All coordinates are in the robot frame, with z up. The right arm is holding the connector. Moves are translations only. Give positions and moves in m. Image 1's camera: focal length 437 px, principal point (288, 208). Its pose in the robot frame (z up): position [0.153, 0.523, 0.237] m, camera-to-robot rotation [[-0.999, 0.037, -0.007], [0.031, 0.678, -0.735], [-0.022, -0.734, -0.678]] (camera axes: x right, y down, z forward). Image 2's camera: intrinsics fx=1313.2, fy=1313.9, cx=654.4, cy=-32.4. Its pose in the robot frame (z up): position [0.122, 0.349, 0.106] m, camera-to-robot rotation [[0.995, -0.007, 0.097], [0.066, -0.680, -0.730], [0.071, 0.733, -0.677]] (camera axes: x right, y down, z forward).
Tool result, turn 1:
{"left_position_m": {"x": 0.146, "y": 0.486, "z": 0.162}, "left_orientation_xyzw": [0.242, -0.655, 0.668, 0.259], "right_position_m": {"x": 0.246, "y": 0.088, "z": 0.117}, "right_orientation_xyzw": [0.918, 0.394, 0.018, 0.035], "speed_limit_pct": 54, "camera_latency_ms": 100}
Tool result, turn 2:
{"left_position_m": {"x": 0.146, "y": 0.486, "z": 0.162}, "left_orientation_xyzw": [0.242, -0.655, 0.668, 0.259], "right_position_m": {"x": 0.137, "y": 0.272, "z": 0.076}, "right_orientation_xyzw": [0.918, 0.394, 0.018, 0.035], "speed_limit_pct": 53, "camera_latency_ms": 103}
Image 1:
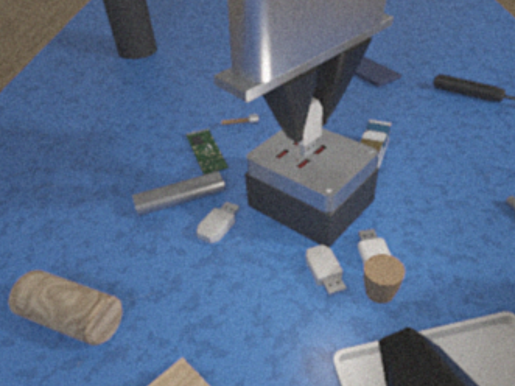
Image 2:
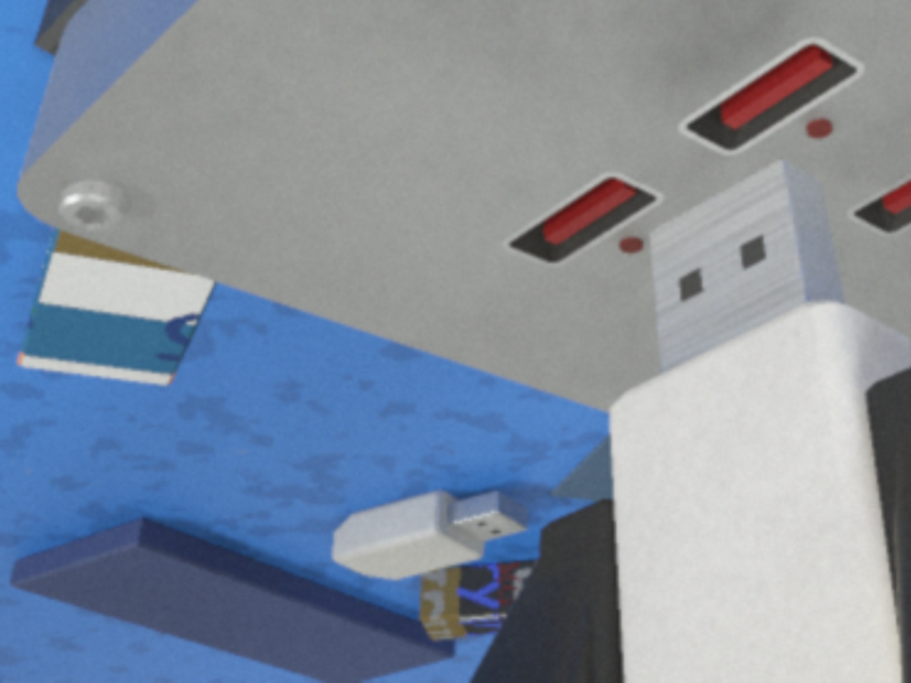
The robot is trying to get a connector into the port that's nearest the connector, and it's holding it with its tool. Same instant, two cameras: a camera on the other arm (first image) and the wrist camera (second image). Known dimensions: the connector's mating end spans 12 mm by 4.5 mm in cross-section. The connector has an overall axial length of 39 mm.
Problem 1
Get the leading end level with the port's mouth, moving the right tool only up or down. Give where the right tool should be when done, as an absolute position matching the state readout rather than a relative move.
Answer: {"x": 0.137, "y": 0.272, "z": 0.068}
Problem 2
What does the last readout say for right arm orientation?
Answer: [0.918, 0.394, 0.018, 0.035]
